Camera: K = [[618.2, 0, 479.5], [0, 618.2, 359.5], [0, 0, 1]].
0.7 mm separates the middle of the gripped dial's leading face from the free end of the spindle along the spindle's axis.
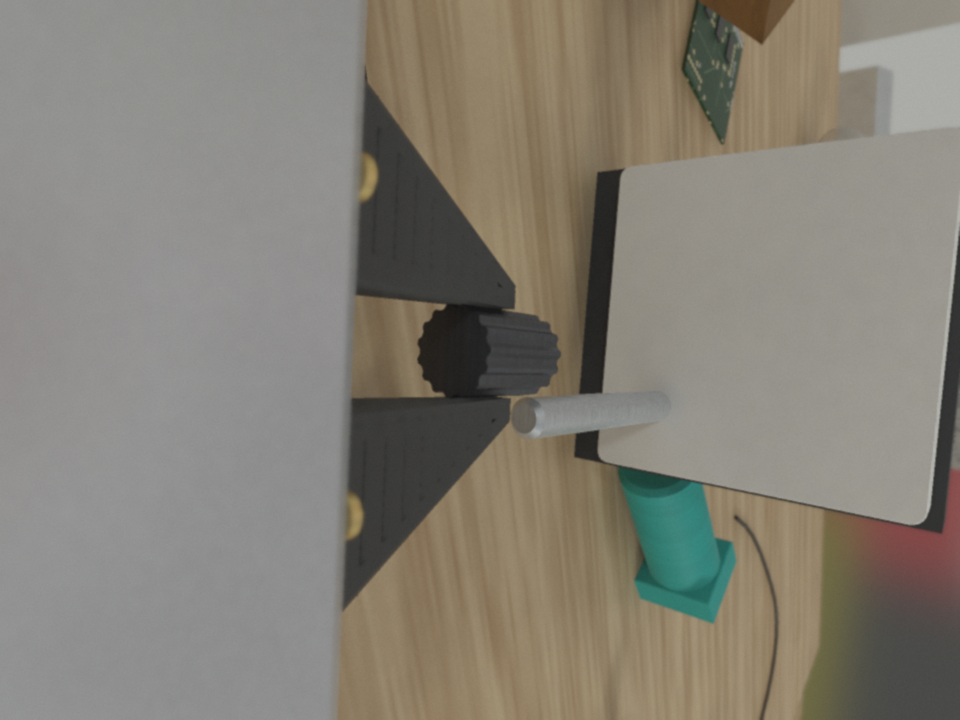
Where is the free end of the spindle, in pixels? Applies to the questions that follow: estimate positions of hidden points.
(523, 418)
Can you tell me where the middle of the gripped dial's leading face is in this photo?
(525, 354)
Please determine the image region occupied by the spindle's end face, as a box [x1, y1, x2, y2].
[511, 403, 536, 433]
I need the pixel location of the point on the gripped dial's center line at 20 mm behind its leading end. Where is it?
(460, 351)
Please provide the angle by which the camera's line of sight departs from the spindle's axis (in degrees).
35.2°
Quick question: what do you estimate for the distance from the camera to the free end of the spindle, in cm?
12.2 cm
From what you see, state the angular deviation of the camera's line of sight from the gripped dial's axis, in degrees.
32.9°
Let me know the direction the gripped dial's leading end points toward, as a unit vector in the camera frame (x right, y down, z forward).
[0.60, 0.02, 0.80]
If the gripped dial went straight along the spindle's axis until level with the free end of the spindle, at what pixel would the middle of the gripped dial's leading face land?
(527, 354)
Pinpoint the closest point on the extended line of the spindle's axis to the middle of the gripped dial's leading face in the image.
(521, 418)
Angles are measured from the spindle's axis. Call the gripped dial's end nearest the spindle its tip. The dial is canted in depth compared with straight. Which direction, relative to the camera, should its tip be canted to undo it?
Toward the camera
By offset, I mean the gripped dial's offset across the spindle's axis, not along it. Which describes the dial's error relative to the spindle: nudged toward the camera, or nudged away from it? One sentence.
It's nudged toward the camera.
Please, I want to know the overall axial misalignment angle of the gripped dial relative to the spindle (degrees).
2.0°
